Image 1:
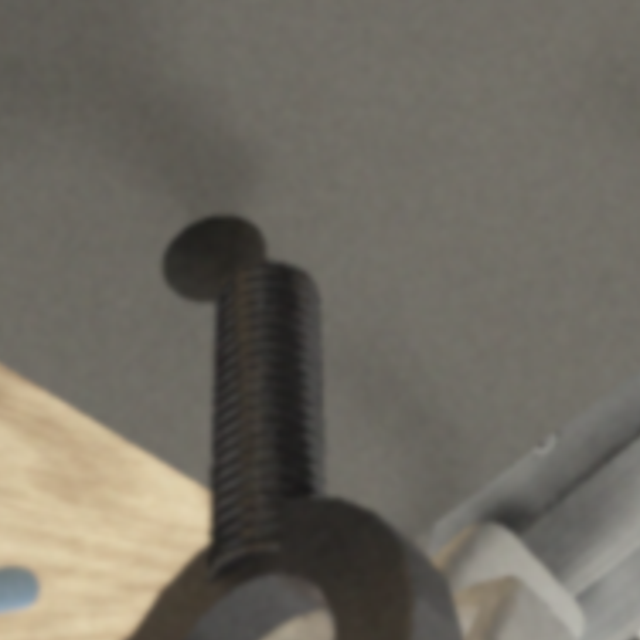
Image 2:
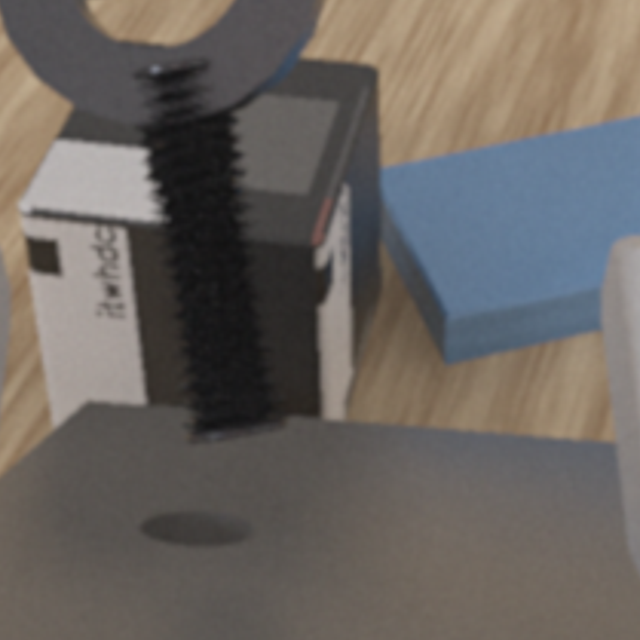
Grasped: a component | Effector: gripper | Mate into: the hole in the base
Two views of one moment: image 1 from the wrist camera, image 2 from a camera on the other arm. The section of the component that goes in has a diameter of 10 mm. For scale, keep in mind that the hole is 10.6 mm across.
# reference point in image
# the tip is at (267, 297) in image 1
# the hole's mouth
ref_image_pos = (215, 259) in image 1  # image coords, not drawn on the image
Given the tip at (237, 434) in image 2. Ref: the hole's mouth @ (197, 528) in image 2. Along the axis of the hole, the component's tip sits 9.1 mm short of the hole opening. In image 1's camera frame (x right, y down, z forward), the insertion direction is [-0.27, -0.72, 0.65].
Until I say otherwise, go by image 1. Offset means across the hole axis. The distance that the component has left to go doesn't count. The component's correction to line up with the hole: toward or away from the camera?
Away
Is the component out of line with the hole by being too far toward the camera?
Yes
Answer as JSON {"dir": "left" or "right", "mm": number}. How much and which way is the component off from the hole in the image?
{"dir": "right", "mm": 3}
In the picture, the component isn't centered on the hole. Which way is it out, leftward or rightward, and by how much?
Rightward, 3 mm
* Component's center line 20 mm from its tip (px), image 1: (267, 456)
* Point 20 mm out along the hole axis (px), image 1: (270, 395)
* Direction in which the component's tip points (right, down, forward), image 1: [0.00, -0.77, 0.63]
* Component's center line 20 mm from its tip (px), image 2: (202, 215)
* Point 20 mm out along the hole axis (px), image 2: (207, 311)
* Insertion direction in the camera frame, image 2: [-0.05, 1.00, 0.06]
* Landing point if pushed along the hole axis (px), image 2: (233, 532)
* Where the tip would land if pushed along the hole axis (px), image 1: (242, 239)
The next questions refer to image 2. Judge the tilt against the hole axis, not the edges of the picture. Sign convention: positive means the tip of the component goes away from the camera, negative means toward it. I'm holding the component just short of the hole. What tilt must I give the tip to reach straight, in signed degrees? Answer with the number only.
10
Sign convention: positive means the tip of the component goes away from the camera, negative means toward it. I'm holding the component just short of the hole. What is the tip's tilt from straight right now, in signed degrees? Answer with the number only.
-10
